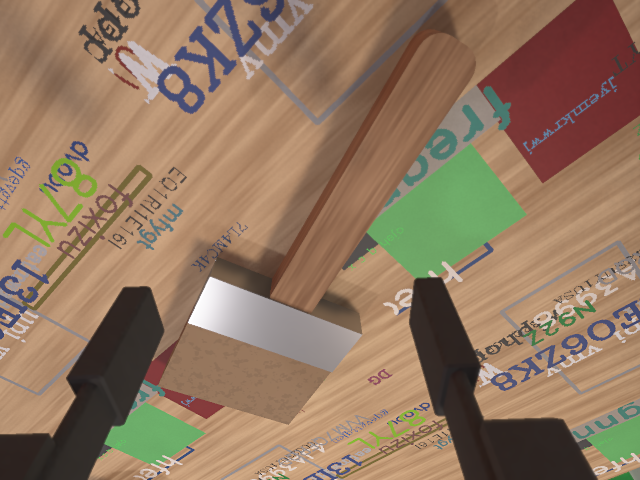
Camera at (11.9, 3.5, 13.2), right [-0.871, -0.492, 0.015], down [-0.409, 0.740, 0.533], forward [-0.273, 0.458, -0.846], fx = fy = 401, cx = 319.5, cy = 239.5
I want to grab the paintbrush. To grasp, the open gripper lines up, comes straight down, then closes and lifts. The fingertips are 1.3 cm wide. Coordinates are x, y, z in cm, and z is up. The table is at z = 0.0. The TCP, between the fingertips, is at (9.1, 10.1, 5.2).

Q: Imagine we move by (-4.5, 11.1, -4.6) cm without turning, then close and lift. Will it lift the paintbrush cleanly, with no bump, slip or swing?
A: No.

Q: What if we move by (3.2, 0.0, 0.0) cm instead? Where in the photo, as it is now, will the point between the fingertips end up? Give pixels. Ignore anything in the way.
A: (165, 256)

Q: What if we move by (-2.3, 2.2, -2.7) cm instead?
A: (319, 318)

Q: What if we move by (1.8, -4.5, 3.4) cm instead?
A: (300, 195)

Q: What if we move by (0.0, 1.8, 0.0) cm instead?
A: (255, 348)
